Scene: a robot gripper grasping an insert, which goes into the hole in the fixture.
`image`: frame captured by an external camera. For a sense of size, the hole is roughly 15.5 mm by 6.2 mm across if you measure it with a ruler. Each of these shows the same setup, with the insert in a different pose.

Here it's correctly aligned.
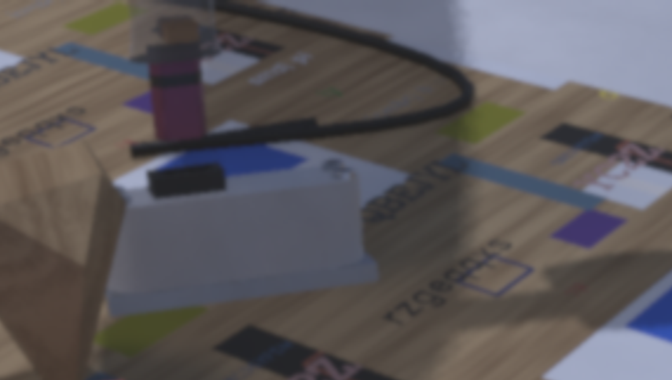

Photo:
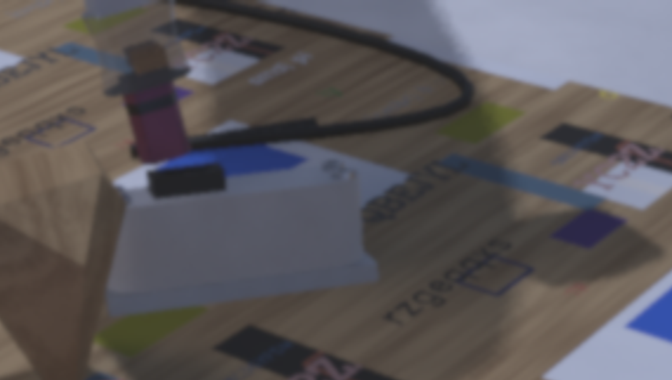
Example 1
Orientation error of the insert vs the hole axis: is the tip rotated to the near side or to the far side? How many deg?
Far side, 2.5 deg

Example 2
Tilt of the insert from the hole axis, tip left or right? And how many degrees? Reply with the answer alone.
Right, 9.5 deg

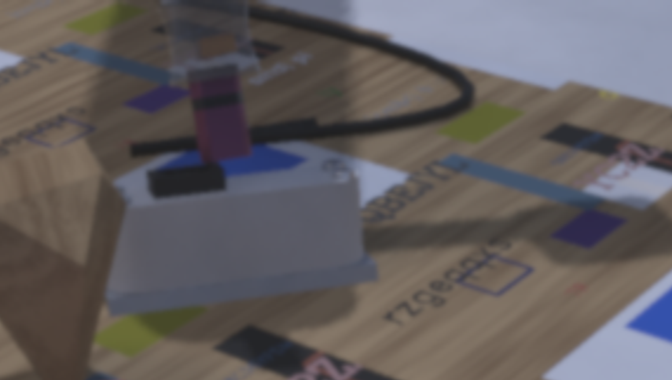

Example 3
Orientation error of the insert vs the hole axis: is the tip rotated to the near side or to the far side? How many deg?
Near side, 11.3 deg

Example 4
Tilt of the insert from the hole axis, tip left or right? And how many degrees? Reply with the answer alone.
Right, 4.8 deg

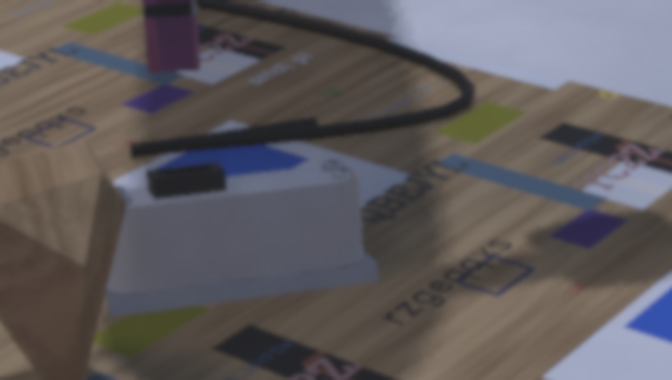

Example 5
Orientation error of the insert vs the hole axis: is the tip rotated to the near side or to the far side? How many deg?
Near side, 9.6 deg

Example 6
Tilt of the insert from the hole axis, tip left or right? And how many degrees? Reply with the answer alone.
Left, 0.8 deg

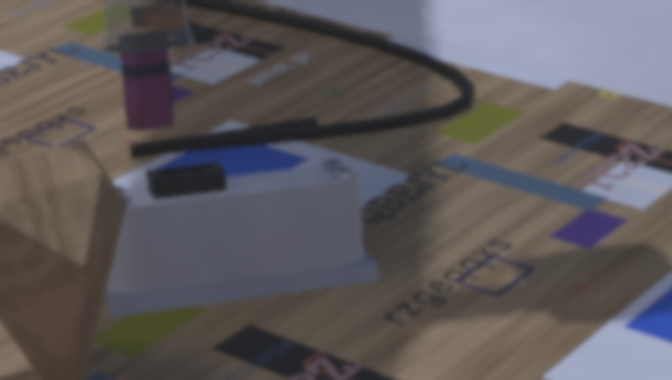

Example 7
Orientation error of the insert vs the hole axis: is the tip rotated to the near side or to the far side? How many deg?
Near side, 0.4 deg

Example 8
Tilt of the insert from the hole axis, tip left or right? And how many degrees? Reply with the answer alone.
Left, 0.9 deg

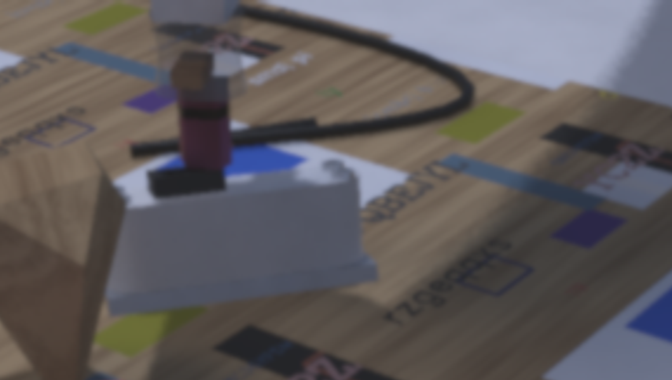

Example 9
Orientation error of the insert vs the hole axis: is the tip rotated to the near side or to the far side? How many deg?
Far side, 10.3 deg

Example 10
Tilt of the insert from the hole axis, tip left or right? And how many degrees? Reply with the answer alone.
Left, 1.4 deg

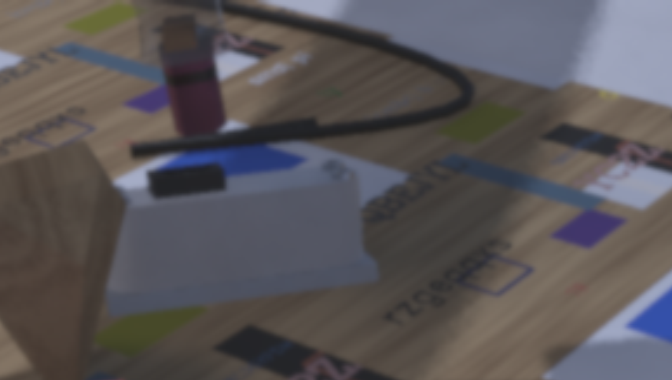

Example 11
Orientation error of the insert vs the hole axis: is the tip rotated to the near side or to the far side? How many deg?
Far side, 7.7 deg

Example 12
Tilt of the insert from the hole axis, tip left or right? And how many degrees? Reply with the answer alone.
Right, 6.1 deg
